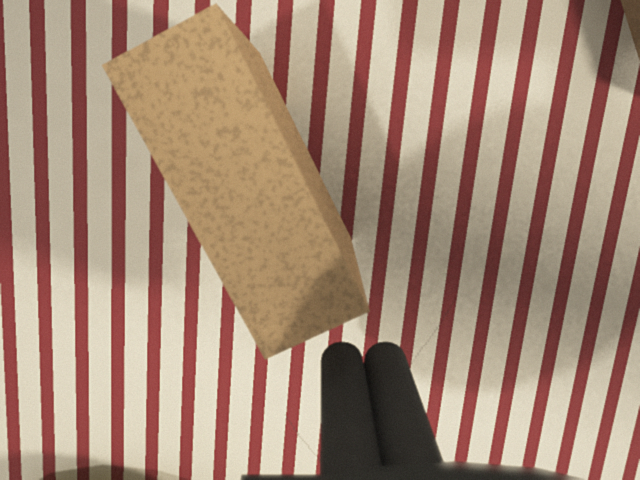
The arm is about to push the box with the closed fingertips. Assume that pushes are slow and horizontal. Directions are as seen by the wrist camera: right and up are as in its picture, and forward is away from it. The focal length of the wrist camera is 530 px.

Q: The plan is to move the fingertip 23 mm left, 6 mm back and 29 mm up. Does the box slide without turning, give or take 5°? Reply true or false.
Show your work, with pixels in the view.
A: The push goes from (362, 379) to (263, 260).
In the view, it goes mostly up.
The center of mass is at (261, 176). Projected to the push's height, it's at (258, 180).
The push's line passes left of the center of mass.
Pushing up, left of the center of mass, turns it clockwise.
Answer: false
